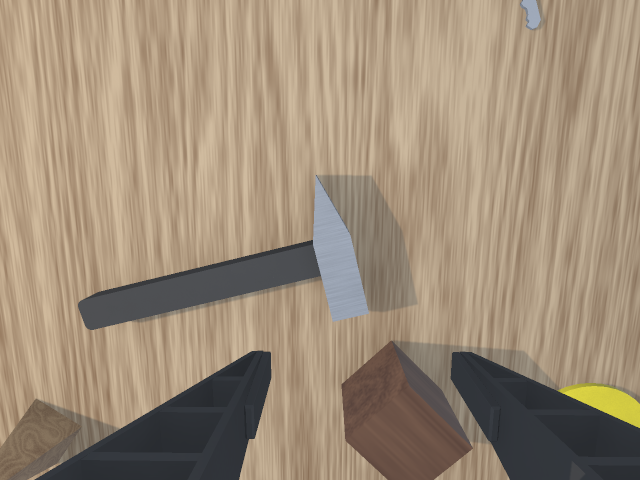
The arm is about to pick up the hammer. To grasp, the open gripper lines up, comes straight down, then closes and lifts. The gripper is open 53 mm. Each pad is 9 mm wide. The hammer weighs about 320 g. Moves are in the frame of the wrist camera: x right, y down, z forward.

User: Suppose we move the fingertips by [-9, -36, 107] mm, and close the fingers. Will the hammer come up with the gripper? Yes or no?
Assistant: No
